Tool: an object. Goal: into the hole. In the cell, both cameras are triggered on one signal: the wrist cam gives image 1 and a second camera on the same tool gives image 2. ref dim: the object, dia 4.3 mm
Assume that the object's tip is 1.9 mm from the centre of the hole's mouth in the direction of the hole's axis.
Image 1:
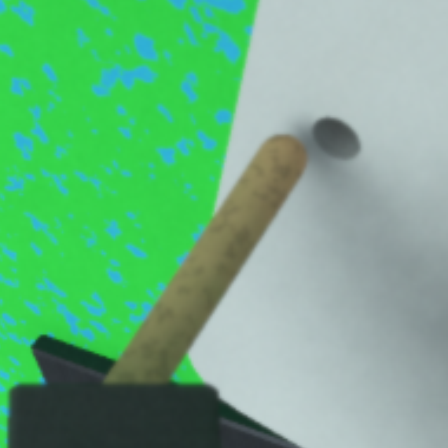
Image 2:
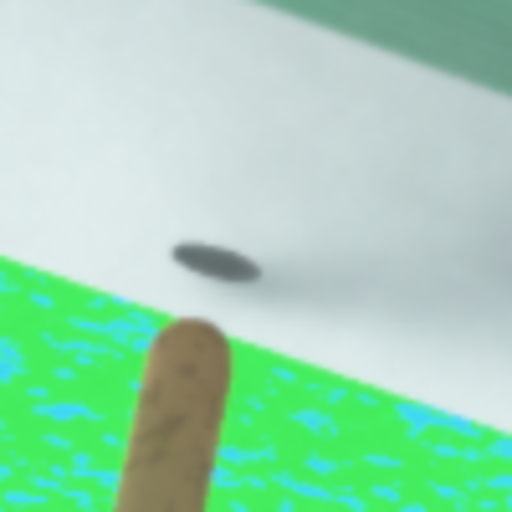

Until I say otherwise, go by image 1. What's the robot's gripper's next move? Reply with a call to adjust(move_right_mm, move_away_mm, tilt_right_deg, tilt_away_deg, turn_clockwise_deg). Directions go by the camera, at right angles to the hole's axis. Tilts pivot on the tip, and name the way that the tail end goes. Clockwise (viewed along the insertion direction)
adjust(2.7, -1.3, -3, -1, 0)
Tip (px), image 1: (293, 142)
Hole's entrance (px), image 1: (336, 138)
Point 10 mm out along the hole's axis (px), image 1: (277, 219)
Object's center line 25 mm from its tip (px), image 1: (145, 366)
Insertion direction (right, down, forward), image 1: [0.55, -0.75, 0.37]
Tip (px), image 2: (198, 320)
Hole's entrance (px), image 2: (215, 262)
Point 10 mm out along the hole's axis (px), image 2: (163, 474)
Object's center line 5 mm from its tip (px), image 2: (177, 424)
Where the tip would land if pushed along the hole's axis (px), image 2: (208, 282)
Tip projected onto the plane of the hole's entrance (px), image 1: (304, 127)
